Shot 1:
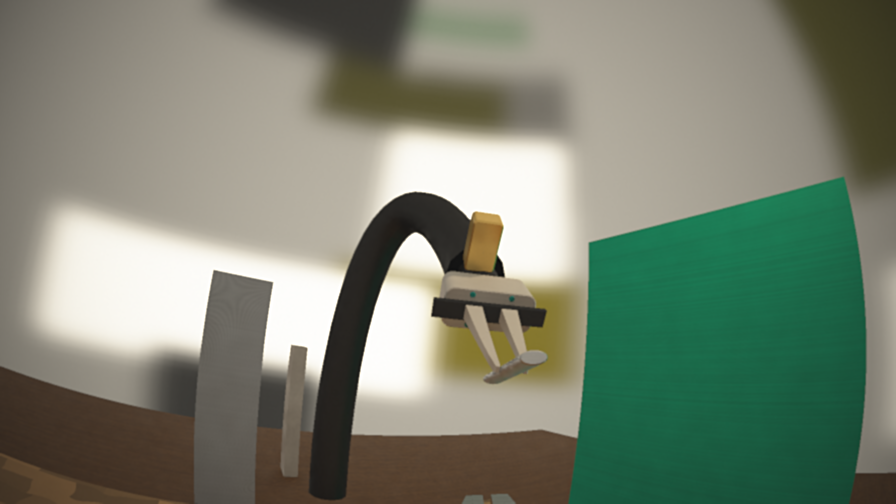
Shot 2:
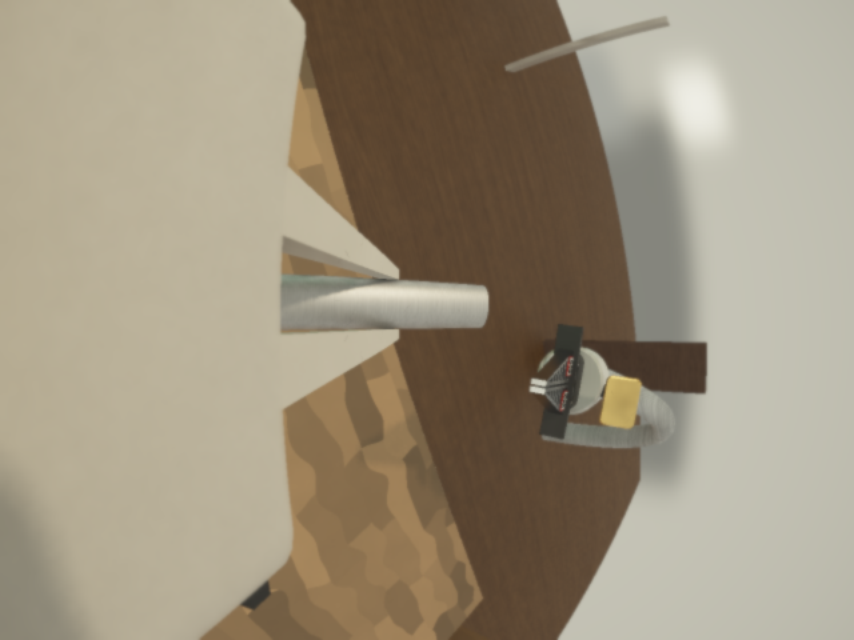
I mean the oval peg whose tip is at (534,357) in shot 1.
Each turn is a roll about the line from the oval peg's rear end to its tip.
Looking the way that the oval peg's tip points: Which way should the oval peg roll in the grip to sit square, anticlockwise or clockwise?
Anticlockwise

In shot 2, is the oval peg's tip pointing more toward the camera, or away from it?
Away

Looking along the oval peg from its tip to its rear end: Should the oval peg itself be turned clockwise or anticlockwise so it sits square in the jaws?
Clockwise
